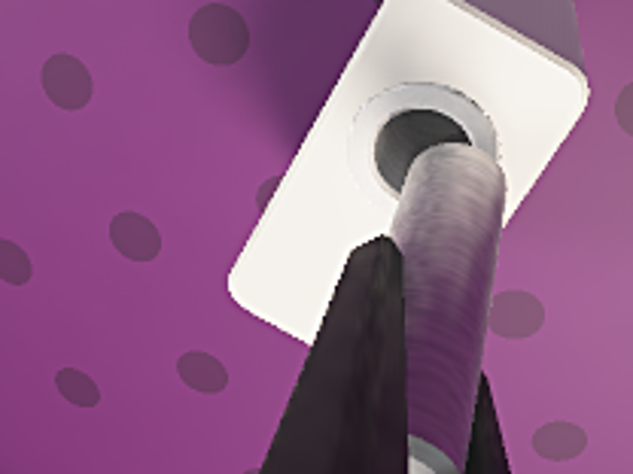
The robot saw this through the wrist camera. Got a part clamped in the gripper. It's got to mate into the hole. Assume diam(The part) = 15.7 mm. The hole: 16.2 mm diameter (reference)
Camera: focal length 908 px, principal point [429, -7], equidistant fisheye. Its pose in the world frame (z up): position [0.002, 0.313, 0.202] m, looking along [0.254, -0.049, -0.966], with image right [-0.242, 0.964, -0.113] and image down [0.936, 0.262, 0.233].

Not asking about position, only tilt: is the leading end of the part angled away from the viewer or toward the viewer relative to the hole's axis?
Toward

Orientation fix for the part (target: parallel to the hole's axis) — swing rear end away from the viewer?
No

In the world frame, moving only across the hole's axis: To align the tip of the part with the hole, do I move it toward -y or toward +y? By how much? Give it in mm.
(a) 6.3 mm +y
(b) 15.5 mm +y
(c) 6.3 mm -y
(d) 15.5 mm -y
c

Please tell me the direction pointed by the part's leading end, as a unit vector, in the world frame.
[-0.12, 0.01, -0.99]

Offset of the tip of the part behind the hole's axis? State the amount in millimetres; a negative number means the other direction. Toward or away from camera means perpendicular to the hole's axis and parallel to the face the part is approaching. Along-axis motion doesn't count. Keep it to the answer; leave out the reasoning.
+0.7

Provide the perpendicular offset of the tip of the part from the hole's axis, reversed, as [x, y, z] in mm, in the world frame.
[-0.5, -6.3, 0.0]

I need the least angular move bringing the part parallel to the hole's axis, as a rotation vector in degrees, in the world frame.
[-1, -7, 0]

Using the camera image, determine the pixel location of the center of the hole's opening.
[422, 157]

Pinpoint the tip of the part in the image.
[458, 182]

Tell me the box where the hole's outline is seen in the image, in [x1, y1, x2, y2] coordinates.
[372, 110, 472, 202]

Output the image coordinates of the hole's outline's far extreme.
[412, 201]

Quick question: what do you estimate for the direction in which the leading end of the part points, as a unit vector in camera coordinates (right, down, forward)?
[0.15, -0.34, 0.93]

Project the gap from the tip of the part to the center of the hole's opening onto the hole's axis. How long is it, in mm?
4.2 mm

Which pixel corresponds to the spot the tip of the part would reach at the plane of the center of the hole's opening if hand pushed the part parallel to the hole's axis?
[460, 170]

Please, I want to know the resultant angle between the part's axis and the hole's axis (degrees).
7
